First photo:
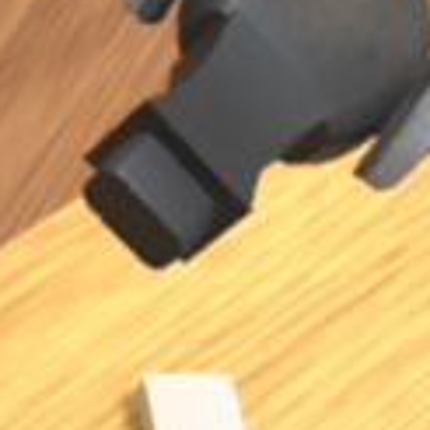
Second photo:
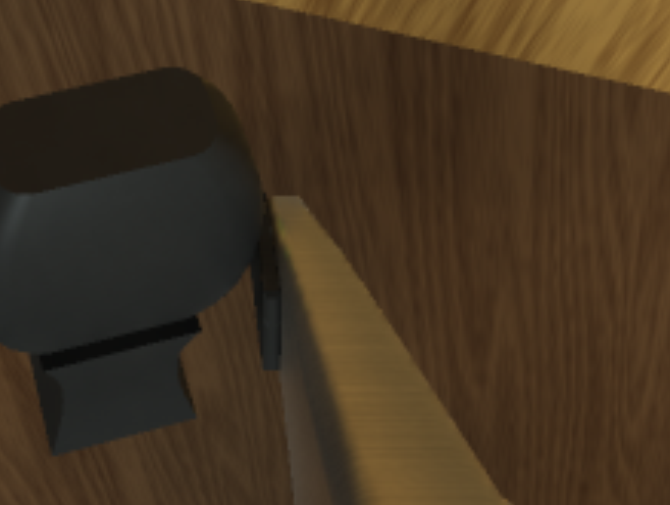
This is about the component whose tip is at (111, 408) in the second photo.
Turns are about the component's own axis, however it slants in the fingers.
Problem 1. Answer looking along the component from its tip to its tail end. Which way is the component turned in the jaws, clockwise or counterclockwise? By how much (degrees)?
clockwise, 15°
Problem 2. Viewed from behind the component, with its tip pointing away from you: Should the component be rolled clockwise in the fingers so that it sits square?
yes
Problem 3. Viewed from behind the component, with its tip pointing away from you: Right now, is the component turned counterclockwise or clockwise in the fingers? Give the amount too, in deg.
counterclockwise, 15°
